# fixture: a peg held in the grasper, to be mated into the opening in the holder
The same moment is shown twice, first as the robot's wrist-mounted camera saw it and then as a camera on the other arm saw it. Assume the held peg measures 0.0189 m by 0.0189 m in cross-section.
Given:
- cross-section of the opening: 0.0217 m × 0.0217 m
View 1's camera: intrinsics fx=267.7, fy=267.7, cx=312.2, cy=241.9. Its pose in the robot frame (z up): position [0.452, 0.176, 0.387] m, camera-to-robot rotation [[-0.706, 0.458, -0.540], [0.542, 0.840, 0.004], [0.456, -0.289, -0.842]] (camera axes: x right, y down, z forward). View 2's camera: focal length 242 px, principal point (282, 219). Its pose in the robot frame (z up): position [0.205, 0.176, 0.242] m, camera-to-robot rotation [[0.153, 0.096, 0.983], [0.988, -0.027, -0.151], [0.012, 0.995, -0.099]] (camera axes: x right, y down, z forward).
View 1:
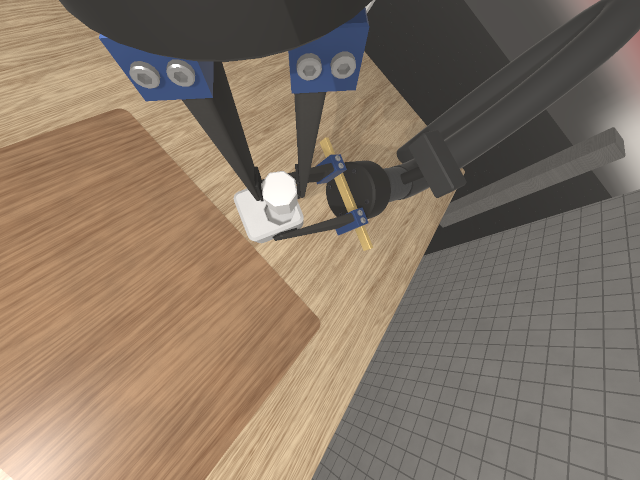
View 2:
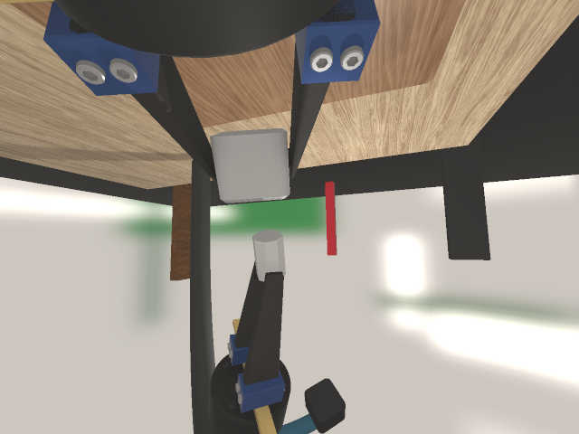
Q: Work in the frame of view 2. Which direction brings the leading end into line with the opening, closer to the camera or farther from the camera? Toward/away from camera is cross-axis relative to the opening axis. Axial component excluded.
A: farther
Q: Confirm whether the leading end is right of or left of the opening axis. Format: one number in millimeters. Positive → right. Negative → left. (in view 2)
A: -0.3
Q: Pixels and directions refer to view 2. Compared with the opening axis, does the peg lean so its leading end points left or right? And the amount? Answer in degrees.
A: 0°
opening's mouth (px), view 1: (279, 209)
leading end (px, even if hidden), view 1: (282, 200)
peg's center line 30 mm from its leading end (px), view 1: (279, 188)
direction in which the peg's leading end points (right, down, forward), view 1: [-0.05, 0.06, 1.00]
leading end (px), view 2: (267, 235)
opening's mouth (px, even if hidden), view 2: (264, 193)
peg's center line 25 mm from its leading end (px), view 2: (270, 268)
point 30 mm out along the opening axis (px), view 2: (268, 236)
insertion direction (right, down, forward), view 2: [-0.06, -0.92, -0.39]
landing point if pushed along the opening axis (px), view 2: (263, 196)
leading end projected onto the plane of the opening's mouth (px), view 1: (285, 207)
